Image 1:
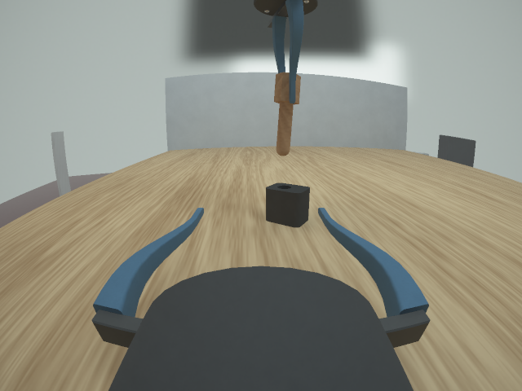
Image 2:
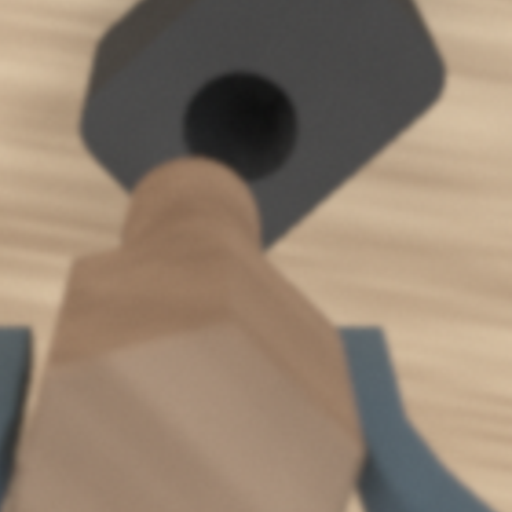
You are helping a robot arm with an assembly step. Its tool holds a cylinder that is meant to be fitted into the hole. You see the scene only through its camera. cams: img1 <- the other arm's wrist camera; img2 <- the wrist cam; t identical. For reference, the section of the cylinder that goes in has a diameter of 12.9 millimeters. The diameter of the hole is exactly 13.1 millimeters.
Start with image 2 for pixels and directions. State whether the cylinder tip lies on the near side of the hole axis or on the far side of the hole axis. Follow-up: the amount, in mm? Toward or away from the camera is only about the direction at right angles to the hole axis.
Far side, 0.1 mm
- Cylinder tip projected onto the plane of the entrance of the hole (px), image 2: (192, 130)
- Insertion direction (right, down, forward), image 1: [0.01, 0.96, 0.29]
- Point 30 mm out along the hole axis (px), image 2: (246, 211)

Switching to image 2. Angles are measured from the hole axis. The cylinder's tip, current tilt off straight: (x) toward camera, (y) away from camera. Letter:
y
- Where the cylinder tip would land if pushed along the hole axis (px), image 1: (282, 185)
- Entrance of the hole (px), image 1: (284, 187)
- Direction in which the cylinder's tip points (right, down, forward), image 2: [0.01, -0.24, 0.97]
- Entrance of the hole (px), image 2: (240, 128)
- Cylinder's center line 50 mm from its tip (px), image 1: (286, 103)
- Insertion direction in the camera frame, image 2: [0.01, -0.32, 0.95]
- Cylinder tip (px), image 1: (282, 155)
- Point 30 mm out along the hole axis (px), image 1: (284, 155)

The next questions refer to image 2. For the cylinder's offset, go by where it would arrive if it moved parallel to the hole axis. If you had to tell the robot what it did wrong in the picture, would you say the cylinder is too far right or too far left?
I'd say it's too far left.
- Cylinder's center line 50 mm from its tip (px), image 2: (185, 365)
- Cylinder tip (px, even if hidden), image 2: (191, 210)
